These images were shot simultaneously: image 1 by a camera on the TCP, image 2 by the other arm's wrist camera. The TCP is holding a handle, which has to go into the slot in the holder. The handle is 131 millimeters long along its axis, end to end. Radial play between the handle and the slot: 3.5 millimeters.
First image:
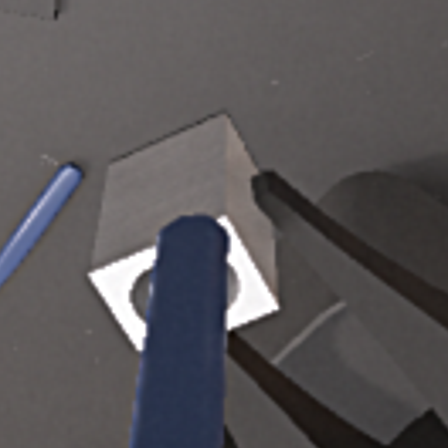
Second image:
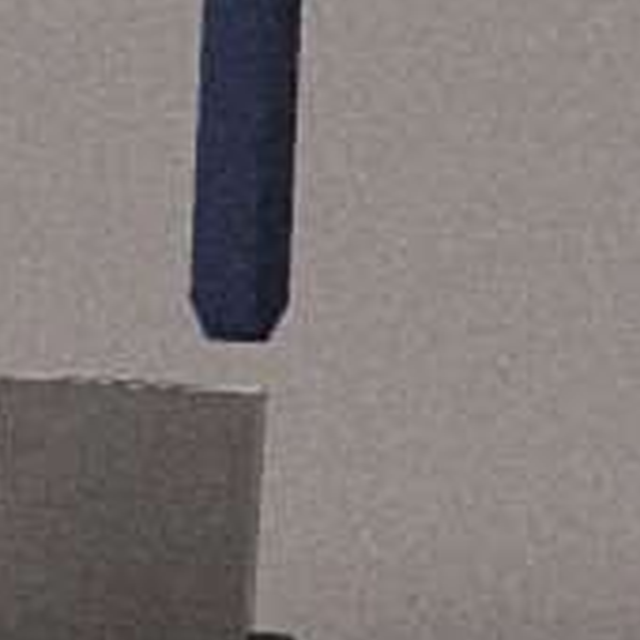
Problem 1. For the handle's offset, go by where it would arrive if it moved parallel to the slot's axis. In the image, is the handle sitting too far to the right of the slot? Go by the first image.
Yes
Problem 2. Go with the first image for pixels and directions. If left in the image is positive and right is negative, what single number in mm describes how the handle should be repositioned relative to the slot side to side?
+1.0 mm
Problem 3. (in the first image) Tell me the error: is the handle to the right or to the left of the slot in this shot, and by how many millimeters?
To the right, 1.0 millimeters
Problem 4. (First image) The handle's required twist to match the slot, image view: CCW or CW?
CCW
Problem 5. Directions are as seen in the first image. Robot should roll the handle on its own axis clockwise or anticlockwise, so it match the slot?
anticlockwise
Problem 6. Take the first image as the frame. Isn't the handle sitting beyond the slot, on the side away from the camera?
No
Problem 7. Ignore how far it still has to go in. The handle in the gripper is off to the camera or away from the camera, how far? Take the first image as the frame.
To the camera, 14.4 mm.
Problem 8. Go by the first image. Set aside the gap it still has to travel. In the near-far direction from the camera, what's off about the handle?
It's too near the camera.
